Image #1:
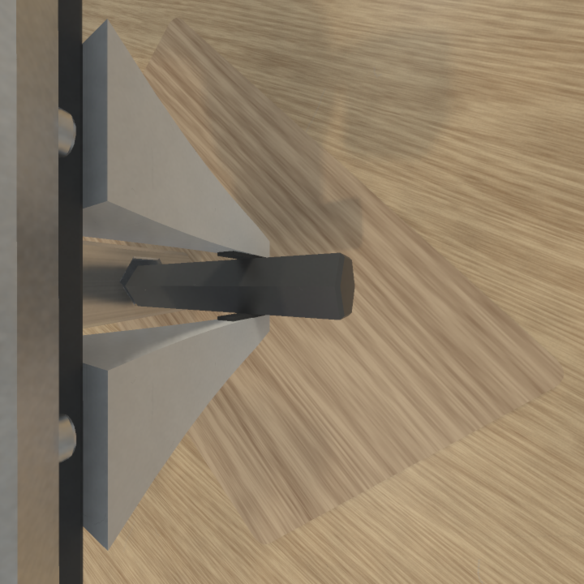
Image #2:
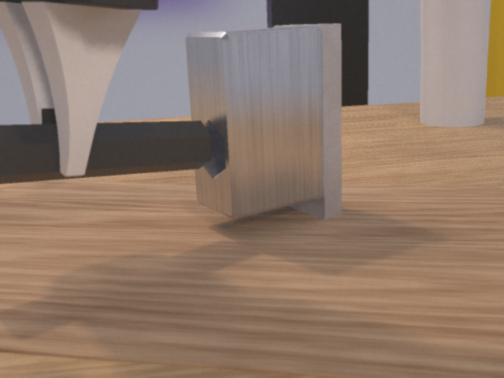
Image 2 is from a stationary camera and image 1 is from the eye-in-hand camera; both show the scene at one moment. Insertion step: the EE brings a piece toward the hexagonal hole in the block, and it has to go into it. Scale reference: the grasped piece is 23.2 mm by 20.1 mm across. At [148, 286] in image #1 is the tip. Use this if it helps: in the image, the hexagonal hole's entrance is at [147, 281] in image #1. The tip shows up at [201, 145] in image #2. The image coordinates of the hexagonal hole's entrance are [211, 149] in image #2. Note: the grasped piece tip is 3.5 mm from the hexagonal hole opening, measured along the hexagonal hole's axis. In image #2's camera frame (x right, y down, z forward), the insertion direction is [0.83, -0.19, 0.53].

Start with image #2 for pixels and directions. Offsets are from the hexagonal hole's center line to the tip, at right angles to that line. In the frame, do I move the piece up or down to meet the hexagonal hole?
down
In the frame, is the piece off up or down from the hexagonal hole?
up
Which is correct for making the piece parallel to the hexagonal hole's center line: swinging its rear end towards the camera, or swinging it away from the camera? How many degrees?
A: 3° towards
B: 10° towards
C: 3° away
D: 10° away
C
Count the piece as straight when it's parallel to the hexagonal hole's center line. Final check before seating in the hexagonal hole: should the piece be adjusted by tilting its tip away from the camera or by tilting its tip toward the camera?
It should be adjusted by tilting its tip 3° toward the camera.
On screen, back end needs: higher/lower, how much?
Lower, 6°
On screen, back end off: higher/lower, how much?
Higher, 6°
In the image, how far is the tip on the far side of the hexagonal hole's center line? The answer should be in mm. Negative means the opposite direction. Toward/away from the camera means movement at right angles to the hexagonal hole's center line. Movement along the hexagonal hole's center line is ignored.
+1.8
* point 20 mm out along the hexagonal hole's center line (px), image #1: [176, 281]
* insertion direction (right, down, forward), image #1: [-0.94, -0.03, 0.35]
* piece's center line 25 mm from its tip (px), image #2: [154, 147]
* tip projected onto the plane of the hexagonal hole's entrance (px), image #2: [208, 143]
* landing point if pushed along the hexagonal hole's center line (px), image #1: [143, 285]
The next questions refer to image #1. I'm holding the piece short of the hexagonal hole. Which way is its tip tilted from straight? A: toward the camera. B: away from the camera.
B
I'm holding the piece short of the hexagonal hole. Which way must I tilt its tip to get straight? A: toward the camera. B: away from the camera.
A
